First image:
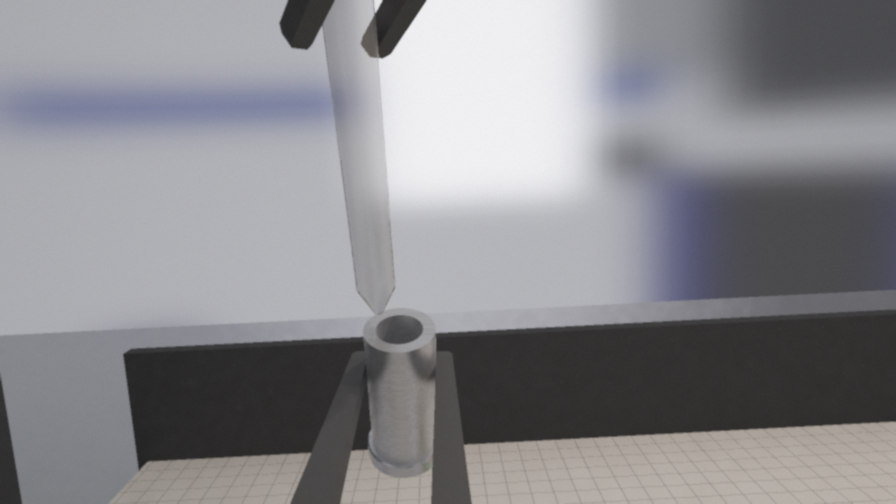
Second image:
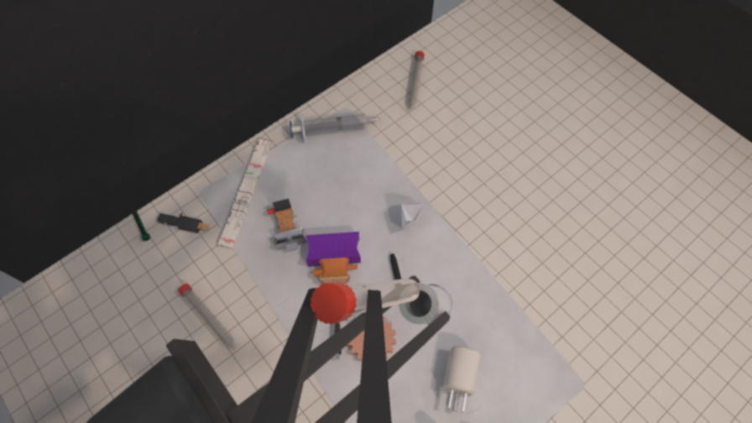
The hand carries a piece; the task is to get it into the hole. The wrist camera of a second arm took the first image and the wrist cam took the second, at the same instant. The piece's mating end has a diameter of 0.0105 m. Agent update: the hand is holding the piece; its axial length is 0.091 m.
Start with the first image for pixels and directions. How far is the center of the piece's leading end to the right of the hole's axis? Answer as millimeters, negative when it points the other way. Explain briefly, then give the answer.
Leading end at (378, 311), hole at (399, 329)
Gap along the axis ≈ 3.4 mm
Pushed straight in, it lands at (379, 321)
Its miss has a component of 19.6 px left
Scale that way ≈ 3.66 px/mm
Offset = 19.6 / 3.66 = 5.4 mm
So: -5.4

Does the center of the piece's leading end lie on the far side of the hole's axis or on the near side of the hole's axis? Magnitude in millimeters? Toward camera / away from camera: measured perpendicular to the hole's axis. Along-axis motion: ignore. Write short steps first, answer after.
Leading end at (378, 311), hole at (399, 329)
Gap along the axis ≈ 3.4 mm
Pushed straight in, it lands at (379, 321)
Its miss has a component of 9.2 px to the far side
Scale that way ≈ 2.21 px/mm
Offset = 9.2 / 2.21 = 4.2 mm
So: Far side, 4.2 mm

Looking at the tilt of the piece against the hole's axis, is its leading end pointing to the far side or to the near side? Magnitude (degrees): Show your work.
If it were straight, the piece would be seen about 54° from end-on
It's seen about 46° from end-on
Its back end leans 54 - 46 = 8° to the near side, so its leading end points to the far side
So: Far side, 8°

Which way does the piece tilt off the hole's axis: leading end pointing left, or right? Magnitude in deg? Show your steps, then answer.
Leading end at (378, 311)
50 mm back along its center line: (362, 149)
If it were straight, that would be at (366, 137)
The difference has a component of 4.6 px left
At about 4.41 px/mm, that's 4.6 / 4.41 = 1.0 mm
Its back end leans asin(1.0 / 50) = 1° that way, so its leading end points right
So: Right, 1°
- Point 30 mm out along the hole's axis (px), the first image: (394, 232)
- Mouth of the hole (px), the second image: (418, 303)
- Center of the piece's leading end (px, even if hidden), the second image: (414, 289)
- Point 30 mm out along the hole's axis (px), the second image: (405, 302)
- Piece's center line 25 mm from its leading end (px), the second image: (397, 292)
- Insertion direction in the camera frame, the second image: [0.27, 0.18, 0.95]
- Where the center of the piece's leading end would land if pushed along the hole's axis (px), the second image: (416, 289)
